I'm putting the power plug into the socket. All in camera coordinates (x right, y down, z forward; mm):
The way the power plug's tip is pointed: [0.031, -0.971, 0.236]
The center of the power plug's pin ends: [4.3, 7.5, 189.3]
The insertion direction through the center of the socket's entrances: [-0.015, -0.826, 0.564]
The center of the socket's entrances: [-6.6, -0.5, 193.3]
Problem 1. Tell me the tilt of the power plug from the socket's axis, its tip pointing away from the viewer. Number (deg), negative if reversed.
-21
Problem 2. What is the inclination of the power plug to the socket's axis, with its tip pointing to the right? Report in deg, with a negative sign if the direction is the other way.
3
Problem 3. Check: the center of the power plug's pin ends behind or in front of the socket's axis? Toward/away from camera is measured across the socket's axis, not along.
behind
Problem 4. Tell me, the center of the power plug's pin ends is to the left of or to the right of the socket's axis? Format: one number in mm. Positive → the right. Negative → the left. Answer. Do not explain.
10.8
